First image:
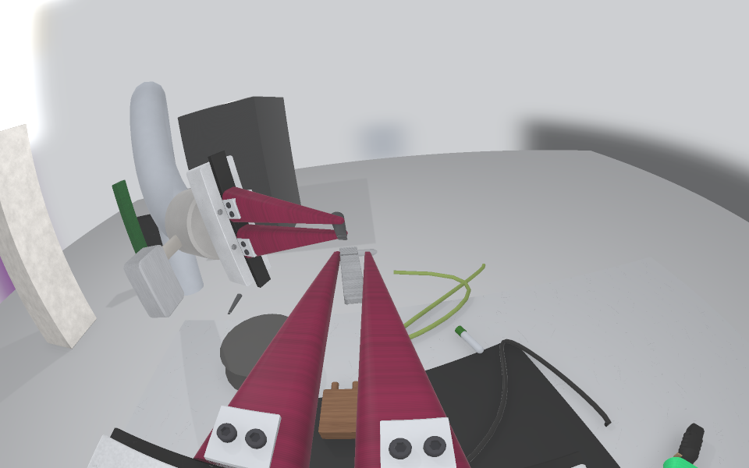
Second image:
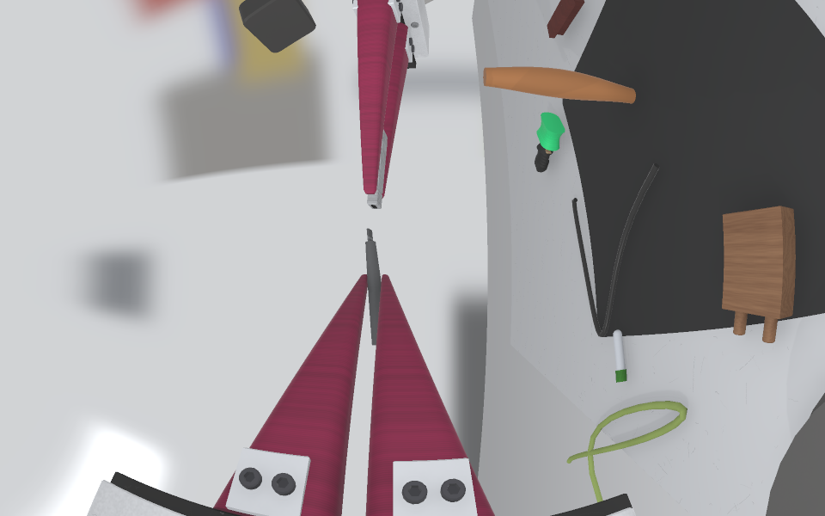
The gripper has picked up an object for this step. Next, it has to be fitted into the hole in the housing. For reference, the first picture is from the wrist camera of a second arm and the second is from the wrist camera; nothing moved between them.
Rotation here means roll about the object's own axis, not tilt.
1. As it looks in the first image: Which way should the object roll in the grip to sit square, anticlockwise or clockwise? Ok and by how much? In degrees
17° anticlockwise
